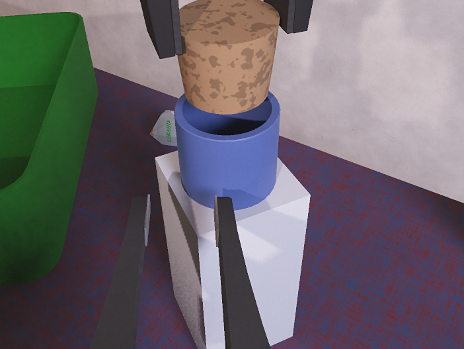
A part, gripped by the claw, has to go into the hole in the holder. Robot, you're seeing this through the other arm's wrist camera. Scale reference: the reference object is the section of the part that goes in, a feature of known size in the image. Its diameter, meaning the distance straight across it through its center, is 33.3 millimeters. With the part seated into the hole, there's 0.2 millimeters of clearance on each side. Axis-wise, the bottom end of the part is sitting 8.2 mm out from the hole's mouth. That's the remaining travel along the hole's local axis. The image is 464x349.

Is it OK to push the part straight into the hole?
Yes. It's lined up and straight, so slide it straight in.
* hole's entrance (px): [226, 107]
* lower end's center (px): [226, 88]
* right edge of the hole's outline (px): [271, 106]
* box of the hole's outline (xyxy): [182, 83, 271, 135]
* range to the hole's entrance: 18.1 cm
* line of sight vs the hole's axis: 54 degrees
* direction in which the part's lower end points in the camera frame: [0.07, 0.78, 0.62]
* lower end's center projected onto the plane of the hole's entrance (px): [226, 107]
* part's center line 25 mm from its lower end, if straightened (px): [225, 26]
